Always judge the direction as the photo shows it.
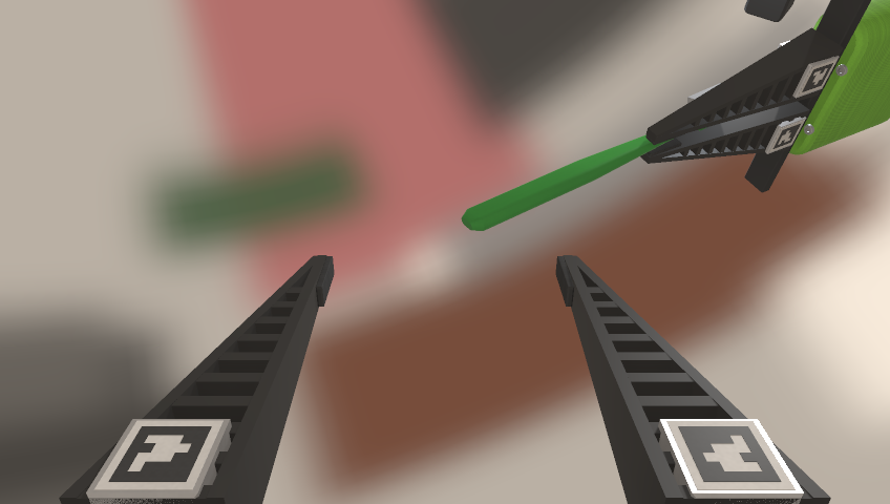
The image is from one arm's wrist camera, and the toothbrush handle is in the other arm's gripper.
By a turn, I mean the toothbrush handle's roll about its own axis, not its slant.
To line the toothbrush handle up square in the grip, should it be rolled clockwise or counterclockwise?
clockwise
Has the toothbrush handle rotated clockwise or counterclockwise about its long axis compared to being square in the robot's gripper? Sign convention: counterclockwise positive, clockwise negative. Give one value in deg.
+17.5
